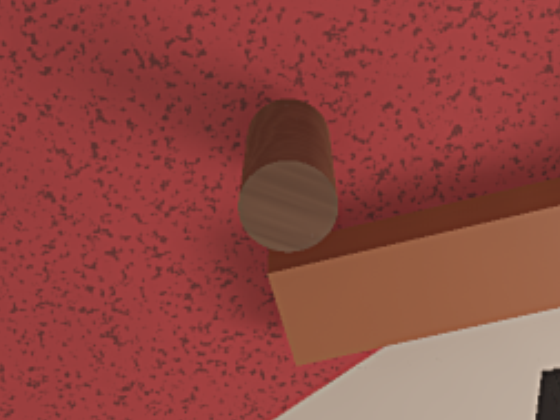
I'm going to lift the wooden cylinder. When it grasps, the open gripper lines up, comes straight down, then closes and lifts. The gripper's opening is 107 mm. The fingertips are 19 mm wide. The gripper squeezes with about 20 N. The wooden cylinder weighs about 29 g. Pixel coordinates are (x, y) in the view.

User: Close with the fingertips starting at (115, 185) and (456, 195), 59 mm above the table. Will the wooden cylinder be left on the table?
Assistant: No
